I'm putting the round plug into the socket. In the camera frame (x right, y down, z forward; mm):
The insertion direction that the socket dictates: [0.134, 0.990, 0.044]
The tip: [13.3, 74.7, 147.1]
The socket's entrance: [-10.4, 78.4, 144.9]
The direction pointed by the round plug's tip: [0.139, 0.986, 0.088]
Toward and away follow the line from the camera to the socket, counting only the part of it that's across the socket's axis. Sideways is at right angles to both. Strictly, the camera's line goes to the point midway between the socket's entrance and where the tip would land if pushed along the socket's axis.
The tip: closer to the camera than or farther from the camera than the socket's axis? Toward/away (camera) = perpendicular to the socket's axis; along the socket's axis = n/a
farther

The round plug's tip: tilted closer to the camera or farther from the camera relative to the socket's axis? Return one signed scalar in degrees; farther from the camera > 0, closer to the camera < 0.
2.5

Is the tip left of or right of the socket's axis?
right

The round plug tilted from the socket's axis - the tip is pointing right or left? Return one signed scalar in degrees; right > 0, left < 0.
0.4
